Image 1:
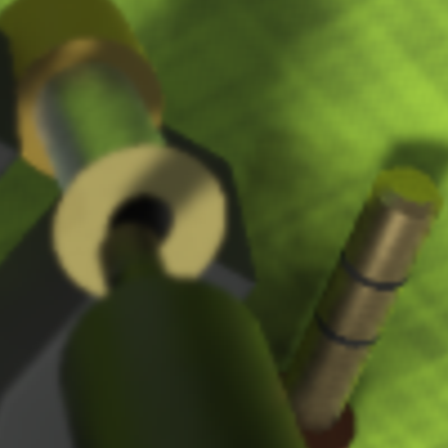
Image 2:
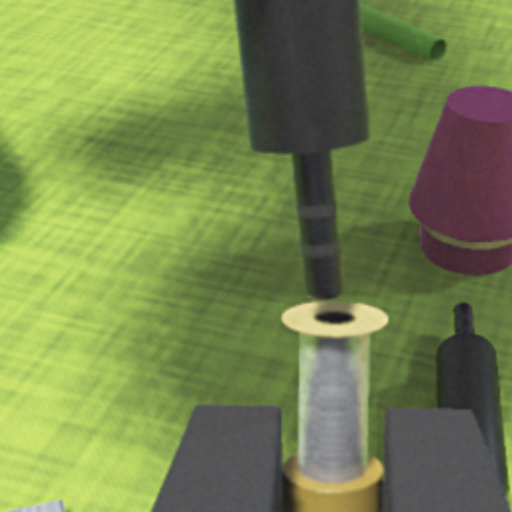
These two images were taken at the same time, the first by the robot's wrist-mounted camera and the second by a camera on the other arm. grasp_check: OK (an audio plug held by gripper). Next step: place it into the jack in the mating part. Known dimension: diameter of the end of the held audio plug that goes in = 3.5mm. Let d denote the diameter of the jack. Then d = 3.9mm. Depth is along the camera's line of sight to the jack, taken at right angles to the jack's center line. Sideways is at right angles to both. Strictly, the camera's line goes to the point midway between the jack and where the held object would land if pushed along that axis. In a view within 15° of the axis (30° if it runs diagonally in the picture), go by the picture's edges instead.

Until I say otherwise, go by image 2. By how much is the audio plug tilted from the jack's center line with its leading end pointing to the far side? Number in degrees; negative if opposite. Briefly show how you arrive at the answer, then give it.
Leading end at [325, 296]
20 mm back along its center line: [303, 71]
If it were straight, that would be at [327, 70]
The difference has a component of 0.1 px to the near side
At about 1.31 px/mm, that's 0.1 / 1.31 = 0.1 mm
Its tail end leans asin(0.1 / 20) = 0° that way
Answer: 0
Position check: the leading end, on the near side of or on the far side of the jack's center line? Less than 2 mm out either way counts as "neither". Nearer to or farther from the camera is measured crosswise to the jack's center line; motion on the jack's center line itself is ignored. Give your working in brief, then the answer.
Image 2: leading end at [325, 296], jack at [334, 318]
Image 1: leading end at [127, 249], jack at [140, 224]
Let g be the gap along the axis, d the offset away from image 2's camera, and s the offset to the right in image 2
s ≈ -0.9 mm
In image 2 it looks 2.0 mm out along the axis: 0.95 g + 0.32 d = 2.0
In image 1 it looks -1.2 mm across the axis (right is positive): 0.85 d + 0.53 s = -1.2
Solving: g = 2.4 mm, d = -0.9 mm
Answer: neither
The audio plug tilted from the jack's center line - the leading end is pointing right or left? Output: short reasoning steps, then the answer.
Leading end at [325, 296]
20 mm back along its center line: [303, 71]
If it were straight, that would be at [327, 70]
The difference has a component of 24.5 px left
At about 11.85 px/mm, that's 24.5 / 11.85 = 2.1 mm
Its tail end leans asin(2.1 / 20) = 6° that way, so its leading end points right
Answer: Right
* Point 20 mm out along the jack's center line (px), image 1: [229, 413]
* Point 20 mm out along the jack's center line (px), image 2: [338, 97]
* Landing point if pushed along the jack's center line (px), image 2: [324, 321]
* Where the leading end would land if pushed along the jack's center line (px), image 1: [118, 229]
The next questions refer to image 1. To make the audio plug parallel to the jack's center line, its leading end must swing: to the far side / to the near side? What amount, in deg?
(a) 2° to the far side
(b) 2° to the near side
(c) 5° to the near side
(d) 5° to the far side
c
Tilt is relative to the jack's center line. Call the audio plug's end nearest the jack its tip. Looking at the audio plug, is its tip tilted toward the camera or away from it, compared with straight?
away
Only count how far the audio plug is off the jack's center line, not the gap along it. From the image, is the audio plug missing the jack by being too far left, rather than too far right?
Yes
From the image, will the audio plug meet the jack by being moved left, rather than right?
No
